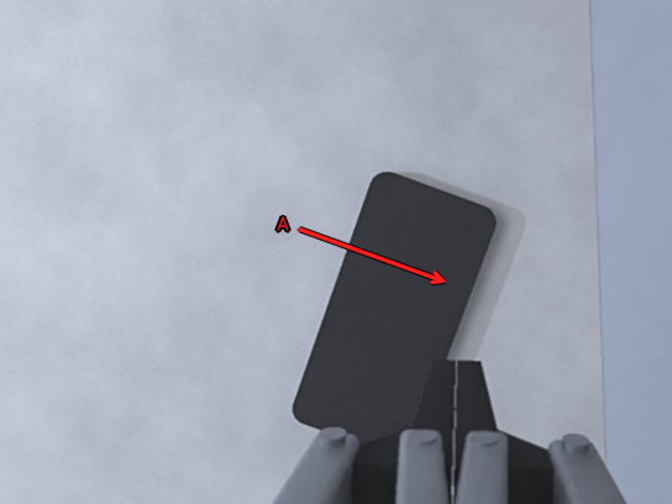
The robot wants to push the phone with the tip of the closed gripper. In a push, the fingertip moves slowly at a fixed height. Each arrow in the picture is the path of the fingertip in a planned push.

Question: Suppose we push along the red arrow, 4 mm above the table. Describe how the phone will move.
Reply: It slides, and turns clockwise by about 35° (seen from above).
